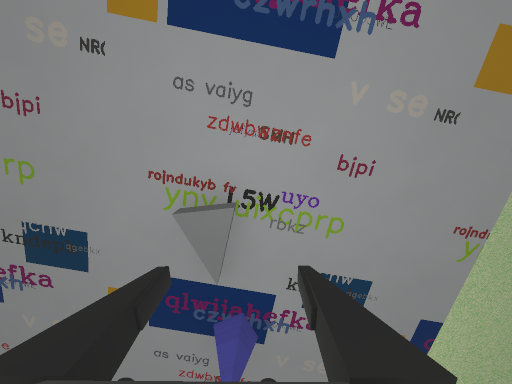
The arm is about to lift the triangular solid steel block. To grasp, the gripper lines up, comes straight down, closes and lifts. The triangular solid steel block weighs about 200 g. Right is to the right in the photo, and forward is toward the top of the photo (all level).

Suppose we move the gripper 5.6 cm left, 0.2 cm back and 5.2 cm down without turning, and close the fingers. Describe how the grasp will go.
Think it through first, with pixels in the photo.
Open fingertips: [134, 236] and [219, 235]
Their height above the table: 0.8 cm
Way in: a finger hits the triangular solid steel block at [217, 232].
Answer: A finger hits the triangular solid steel block on the way in.

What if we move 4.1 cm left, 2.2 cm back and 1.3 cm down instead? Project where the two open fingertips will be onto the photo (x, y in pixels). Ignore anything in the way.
[122, 290] and [230, 289]

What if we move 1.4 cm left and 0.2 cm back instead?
[148, 278] and [273, 277]

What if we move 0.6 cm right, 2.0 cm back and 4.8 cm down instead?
[206, 257] and [292, 256]

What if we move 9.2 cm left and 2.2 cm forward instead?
[3, 239] and [132, 238]
